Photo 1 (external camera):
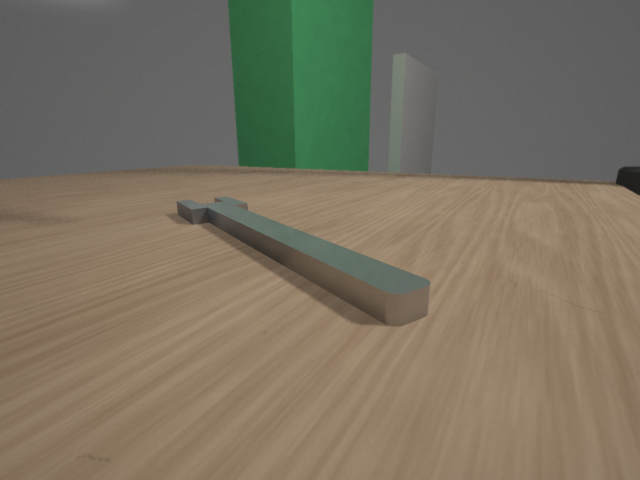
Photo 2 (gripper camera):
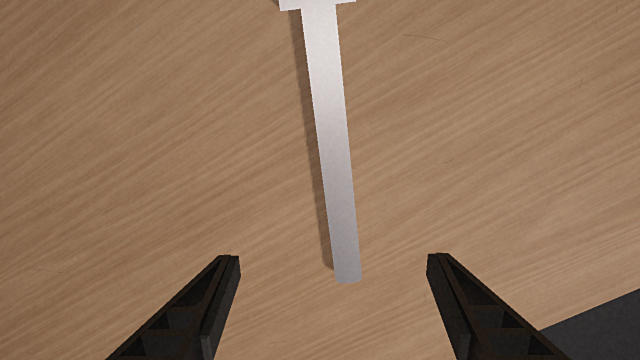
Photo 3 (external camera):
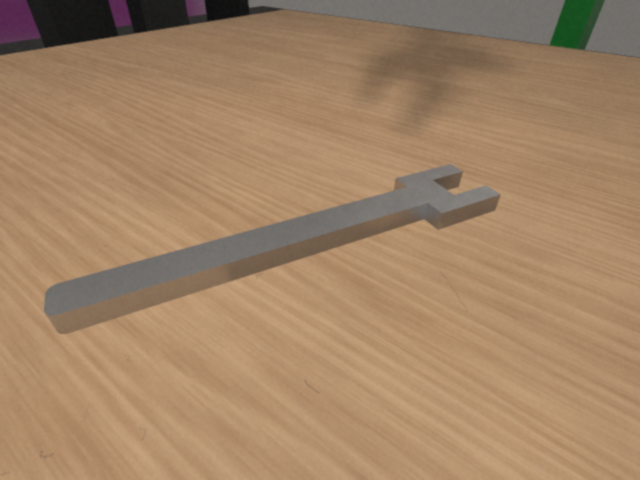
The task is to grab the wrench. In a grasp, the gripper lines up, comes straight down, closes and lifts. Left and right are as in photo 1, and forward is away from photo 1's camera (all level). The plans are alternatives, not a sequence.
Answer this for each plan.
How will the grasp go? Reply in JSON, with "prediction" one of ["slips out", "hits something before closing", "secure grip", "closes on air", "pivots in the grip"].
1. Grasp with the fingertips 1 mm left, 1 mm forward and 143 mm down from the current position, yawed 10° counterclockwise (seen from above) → {"prediction": "secure grip"}
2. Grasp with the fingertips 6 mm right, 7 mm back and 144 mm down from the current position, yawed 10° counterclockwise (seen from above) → {"prediction": "secure grip"}
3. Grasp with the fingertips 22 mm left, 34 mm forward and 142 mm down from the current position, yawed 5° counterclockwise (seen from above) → {"prediction": "secure grip"}
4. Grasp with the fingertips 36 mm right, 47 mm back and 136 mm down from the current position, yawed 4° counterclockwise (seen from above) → {"prediction": "closes on air"}
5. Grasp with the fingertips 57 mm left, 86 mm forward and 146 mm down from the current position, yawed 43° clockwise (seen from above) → {"prediction": "hits something before closing"}
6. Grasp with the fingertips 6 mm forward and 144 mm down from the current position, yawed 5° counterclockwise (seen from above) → {"prediction": "secure grip"}
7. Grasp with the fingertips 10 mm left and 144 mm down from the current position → {"prediction": "secure grip"}
